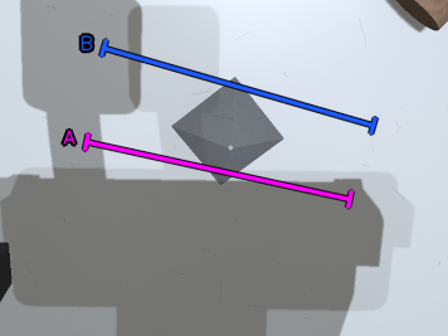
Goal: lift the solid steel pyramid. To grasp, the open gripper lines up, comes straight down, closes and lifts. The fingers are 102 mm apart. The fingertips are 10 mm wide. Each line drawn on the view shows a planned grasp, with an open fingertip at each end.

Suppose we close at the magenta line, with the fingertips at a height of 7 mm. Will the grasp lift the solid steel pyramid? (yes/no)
no
